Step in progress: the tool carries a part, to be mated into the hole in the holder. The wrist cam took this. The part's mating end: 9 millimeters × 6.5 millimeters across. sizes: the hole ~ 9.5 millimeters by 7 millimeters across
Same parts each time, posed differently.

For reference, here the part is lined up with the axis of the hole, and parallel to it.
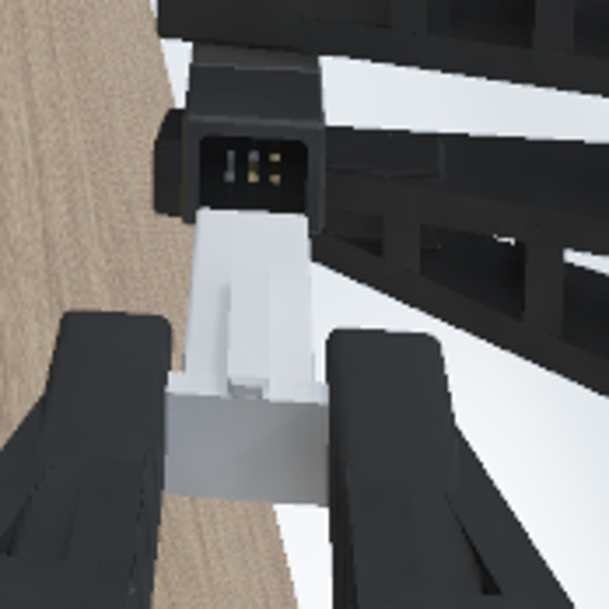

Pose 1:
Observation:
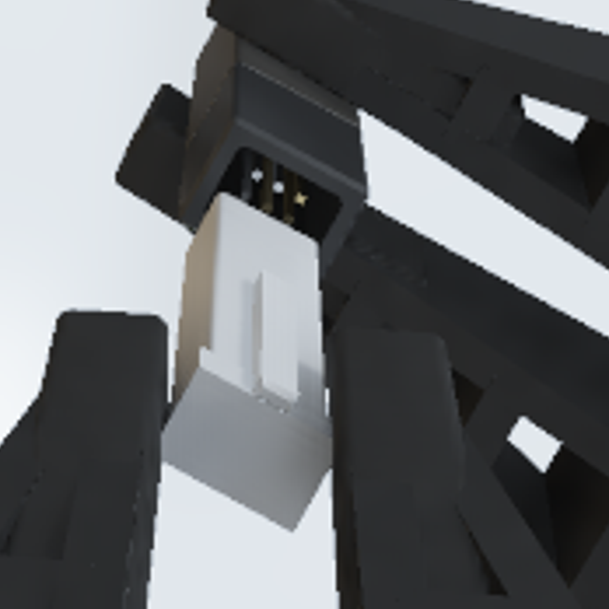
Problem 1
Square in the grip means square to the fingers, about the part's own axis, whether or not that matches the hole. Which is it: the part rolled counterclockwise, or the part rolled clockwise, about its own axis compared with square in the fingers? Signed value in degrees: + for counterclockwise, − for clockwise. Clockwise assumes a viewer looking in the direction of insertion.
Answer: -26
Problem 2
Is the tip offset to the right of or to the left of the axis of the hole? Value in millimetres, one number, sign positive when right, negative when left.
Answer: -1.7
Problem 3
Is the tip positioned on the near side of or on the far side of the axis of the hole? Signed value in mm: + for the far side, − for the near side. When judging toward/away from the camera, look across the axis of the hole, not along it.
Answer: 3.4
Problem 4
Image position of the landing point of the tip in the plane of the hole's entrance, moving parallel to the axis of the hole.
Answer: (251, 247)

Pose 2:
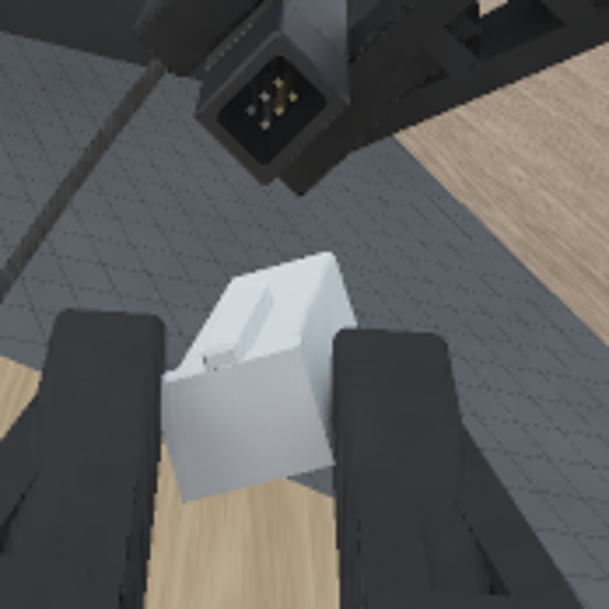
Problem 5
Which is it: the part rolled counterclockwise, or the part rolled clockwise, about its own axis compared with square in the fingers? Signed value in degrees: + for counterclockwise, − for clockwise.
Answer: 21
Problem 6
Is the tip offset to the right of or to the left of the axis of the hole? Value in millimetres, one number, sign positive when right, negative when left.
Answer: 3.2
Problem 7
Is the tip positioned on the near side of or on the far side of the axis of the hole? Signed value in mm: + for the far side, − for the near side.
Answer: 3.6
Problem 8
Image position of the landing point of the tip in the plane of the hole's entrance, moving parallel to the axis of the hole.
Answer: (301, 150)

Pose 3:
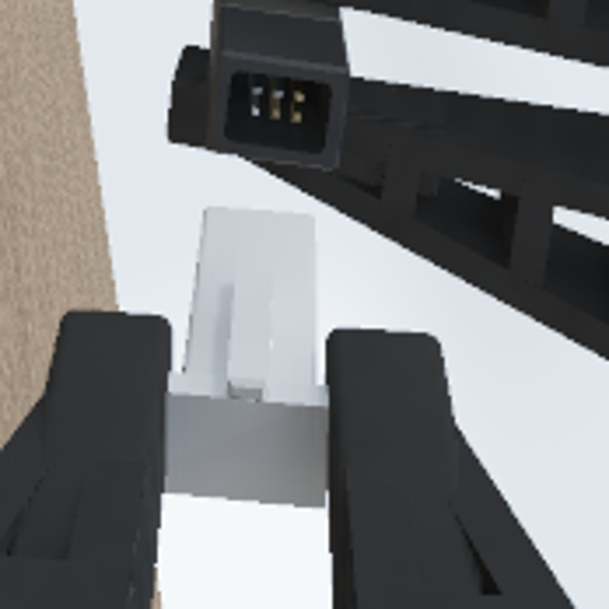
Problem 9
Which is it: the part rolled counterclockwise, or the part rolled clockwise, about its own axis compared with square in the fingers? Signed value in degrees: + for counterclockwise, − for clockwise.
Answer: 0
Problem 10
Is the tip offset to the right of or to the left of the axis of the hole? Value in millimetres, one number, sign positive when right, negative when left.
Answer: -2.1
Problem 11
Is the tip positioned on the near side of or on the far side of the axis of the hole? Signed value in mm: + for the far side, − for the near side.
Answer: 1.0
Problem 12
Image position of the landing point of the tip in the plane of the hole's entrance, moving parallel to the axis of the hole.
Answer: (256, 123)

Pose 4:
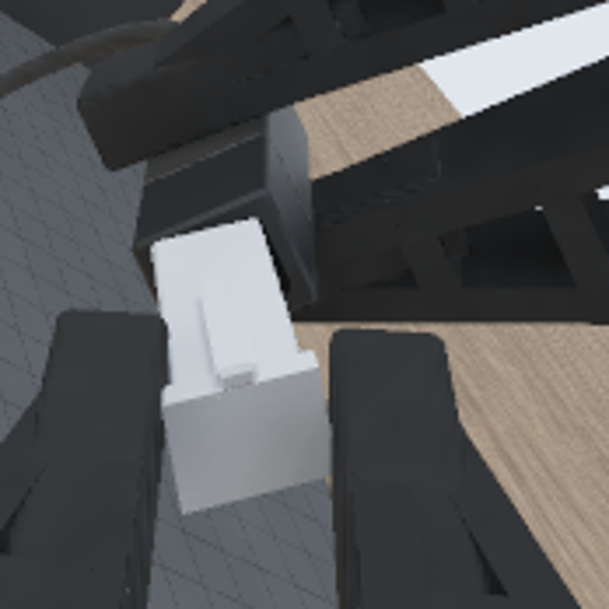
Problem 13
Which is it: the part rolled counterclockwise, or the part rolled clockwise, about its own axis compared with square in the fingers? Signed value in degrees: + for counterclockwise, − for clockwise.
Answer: 13
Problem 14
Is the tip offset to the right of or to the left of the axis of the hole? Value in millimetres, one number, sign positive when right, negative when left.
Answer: -1.0
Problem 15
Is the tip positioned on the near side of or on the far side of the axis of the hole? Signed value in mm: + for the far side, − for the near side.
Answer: -1.8
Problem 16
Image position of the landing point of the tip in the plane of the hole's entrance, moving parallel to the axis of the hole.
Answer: (213, 252)

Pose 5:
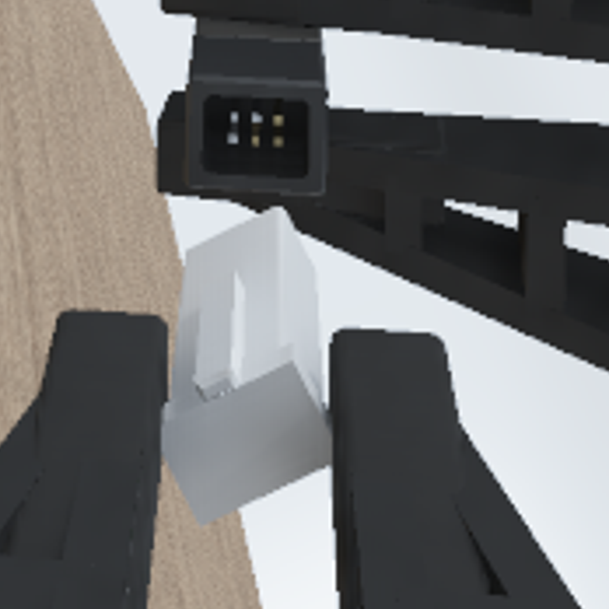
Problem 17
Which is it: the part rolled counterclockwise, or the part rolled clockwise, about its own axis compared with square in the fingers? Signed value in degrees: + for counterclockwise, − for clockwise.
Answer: 29
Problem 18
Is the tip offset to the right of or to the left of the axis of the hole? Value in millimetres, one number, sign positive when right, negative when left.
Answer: -0.2
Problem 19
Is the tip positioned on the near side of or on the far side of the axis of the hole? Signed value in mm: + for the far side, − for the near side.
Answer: 4.7
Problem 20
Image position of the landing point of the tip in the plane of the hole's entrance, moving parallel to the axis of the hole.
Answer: (252, 188)

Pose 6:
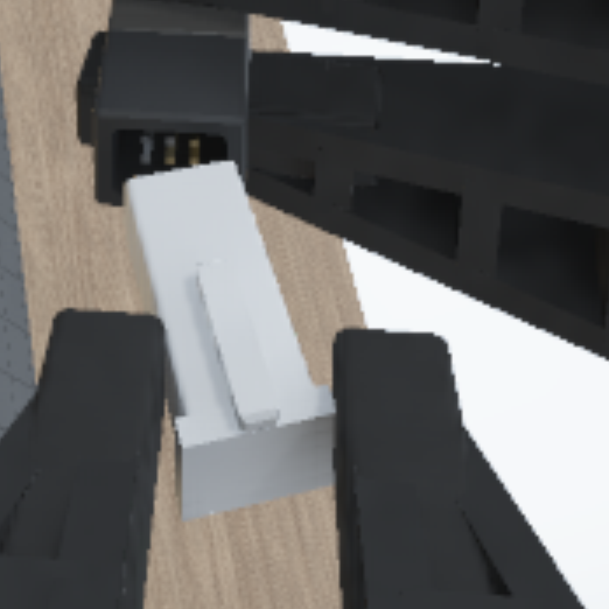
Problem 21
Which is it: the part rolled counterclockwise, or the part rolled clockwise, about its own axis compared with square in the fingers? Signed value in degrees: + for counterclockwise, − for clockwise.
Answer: 0
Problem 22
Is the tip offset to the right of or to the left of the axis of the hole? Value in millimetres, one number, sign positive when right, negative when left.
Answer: 1.1
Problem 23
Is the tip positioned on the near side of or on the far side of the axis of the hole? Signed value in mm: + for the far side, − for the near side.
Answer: -0.8
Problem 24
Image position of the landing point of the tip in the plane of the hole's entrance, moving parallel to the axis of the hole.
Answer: (182, 158)

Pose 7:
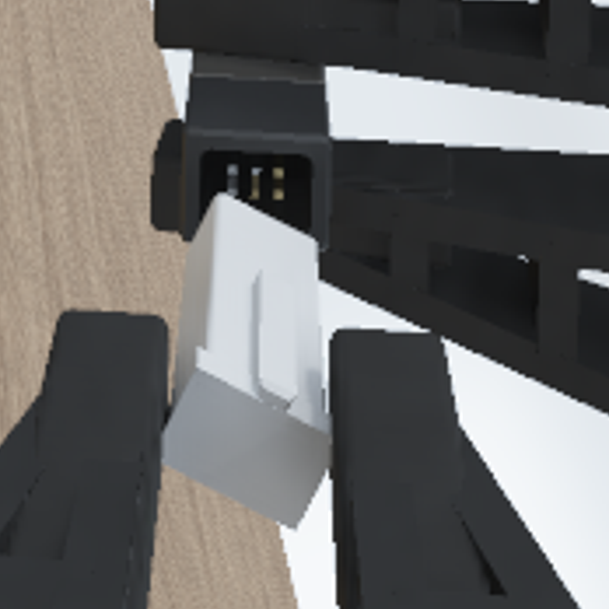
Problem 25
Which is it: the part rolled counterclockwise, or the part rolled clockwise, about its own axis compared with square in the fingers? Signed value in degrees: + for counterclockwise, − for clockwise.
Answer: -25
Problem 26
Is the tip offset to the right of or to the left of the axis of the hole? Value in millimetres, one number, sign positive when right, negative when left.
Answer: -0.2
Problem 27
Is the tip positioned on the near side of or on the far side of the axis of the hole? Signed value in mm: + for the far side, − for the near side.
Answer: 1.3
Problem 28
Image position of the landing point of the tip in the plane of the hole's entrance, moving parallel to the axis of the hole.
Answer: (252, 206)
